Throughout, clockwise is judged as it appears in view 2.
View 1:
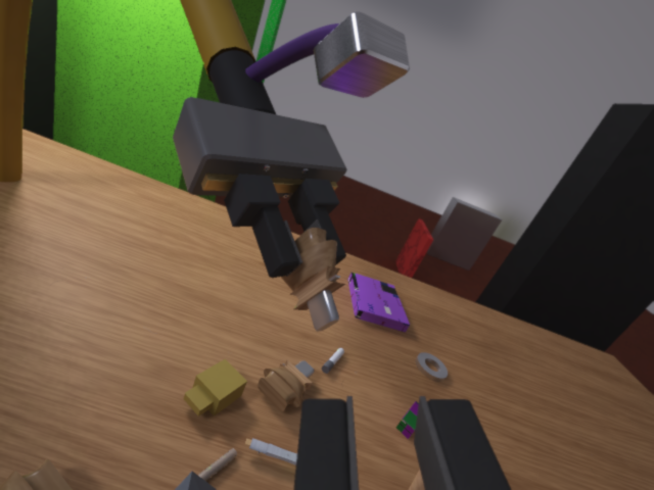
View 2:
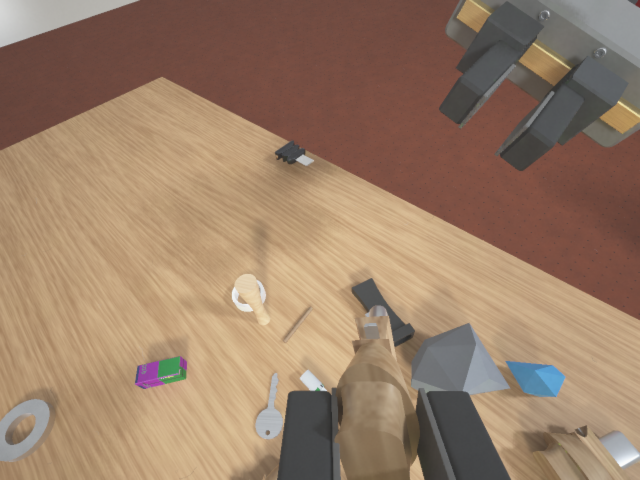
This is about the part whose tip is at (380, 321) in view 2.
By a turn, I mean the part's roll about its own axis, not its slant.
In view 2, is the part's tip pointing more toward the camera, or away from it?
Away
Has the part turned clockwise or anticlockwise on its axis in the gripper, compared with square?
Anticlockwise
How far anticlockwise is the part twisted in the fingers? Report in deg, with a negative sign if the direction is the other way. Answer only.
13
